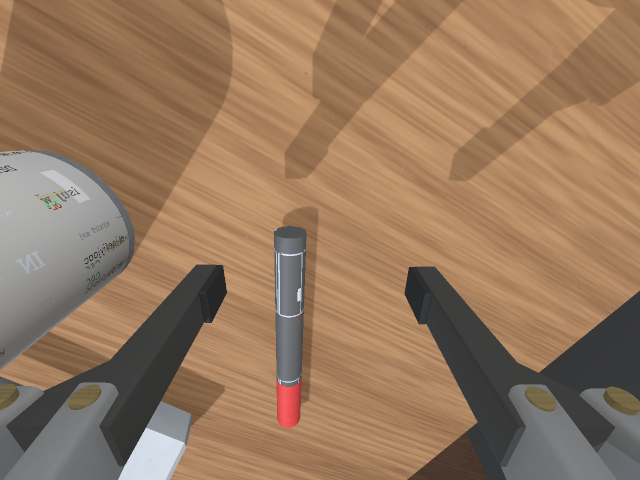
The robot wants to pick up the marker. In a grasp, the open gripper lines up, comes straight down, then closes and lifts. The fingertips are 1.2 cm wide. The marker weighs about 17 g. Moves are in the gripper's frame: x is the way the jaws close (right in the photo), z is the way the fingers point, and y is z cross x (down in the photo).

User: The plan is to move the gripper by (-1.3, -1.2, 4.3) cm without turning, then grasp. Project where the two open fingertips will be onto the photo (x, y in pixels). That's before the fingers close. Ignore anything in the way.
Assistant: (221, 209) and (357, 211)

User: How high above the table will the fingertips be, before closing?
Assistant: 0.6 cm

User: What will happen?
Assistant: The fingers miss it, and close on air.

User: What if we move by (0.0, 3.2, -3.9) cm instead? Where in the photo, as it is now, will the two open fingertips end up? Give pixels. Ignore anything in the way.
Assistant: (198, 449) and (429, 450)

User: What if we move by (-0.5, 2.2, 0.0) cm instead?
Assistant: (218, 326) and (384, 327)

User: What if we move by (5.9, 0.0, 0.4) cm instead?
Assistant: (384, 274) and (556, 276)

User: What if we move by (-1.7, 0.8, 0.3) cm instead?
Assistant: (187, 291) and (358, 292)
